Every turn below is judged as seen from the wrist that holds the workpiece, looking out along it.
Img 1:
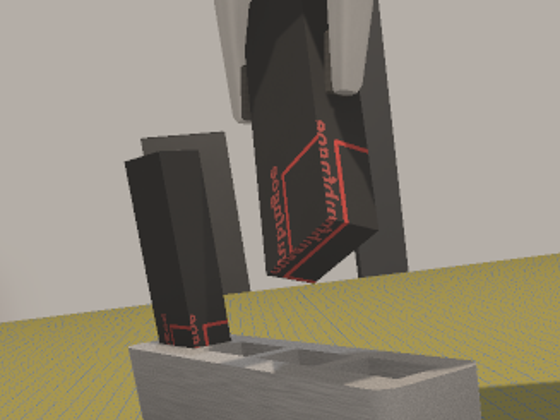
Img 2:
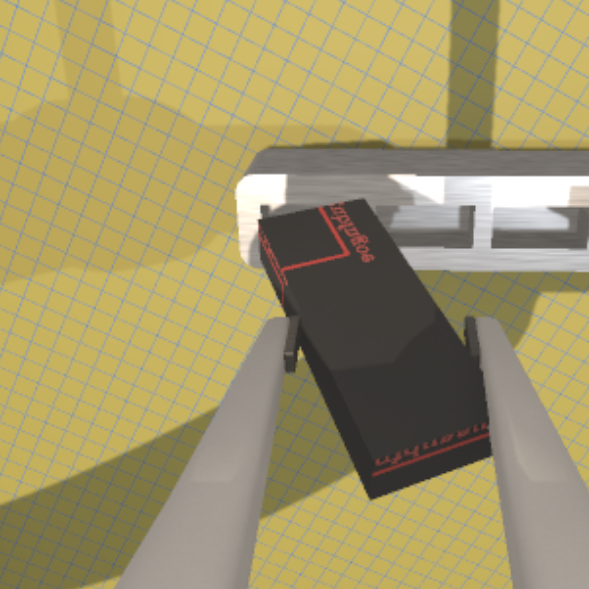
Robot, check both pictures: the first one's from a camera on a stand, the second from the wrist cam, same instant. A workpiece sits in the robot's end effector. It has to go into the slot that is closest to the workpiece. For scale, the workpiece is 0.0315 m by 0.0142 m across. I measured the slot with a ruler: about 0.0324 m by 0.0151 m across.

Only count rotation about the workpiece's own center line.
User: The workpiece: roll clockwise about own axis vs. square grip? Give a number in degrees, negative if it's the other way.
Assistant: 4
